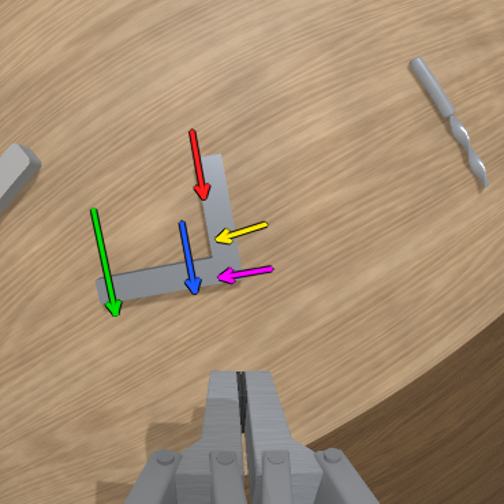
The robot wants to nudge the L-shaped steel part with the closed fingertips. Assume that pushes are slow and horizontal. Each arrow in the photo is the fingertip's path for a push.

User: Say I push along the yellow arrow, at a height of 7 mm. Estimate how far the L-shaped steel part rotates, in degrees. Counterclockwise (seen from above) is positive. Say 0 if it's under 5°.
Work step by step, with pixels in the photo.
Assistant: The push goes from [265, 224] to [218, 239].
In the photo, it goes mostly left.
The center of mass is at [187, 249].
The push's line passes through the center of mass.
Pushing left, through the center of mass, slides it with almost no turn.
Answer: 0
